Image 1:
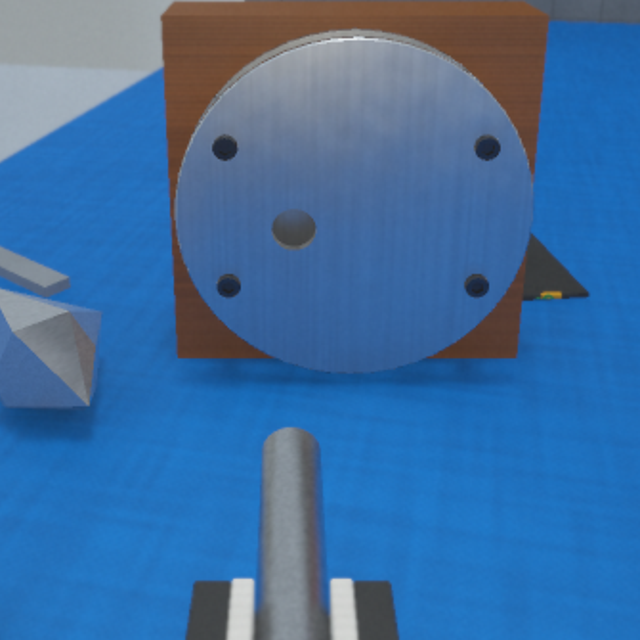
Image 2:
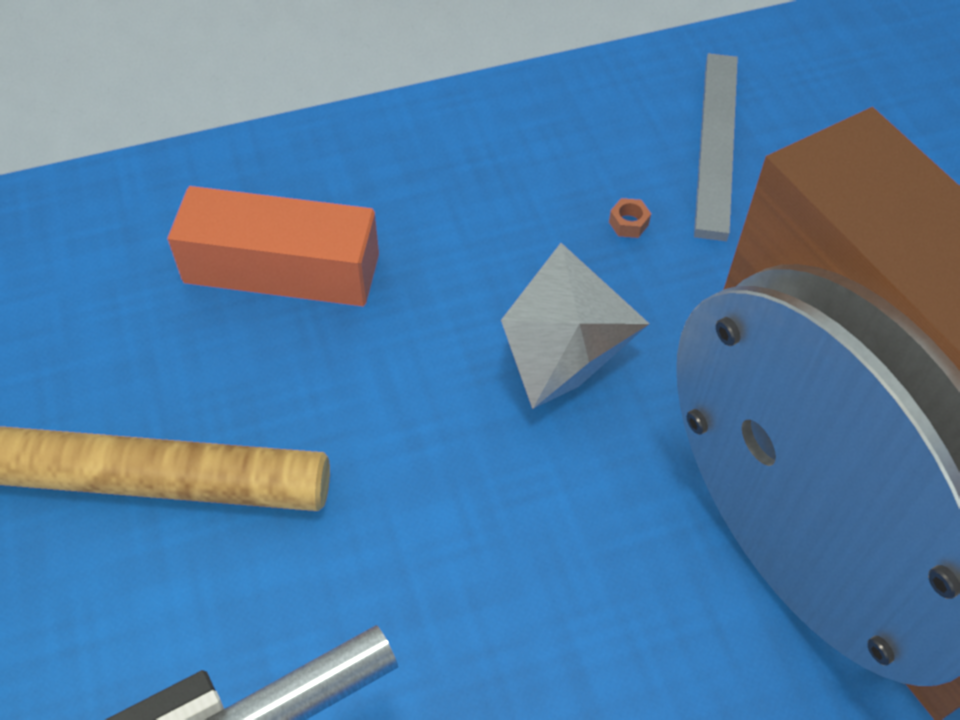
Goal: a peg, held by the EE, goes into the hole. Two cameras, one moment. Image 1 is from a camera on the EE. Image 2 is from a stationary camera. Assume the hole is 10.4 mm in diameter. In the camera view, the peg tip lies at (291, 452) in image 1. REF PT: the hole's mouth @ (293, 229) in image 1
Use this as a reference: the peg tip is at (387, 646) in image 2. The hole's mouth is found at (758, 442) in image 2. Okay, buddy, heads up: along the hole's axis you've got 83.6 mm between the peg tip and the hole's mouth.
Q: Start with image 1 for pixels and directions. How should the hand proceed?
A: It's lined up and straight, so slide it straight in.
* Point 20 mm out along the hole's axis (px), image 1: (294, 265)
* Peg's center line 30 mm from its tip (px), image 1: (292, 617)
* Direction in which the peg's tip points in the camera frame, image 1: [0.00, -0.33, 0.94]
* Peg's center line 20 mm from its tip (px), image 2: (285, 703)
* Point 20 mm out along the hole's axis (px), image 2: (677, 487)
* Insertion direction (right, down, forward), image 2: [0.86, -0.42, 0.28]
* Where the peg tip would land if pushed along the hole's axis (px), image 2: (756, 441)
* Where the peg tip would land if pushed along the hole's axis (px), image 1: (291, 230)
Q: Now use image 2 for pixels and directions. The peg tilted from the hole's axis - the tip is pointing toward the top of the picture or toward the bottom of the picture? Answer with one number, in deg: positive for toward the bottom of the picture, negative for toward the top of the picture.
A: -0.2
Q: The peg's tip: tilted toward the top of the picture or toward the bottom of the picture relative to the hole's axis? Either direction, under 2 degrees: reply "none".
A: none
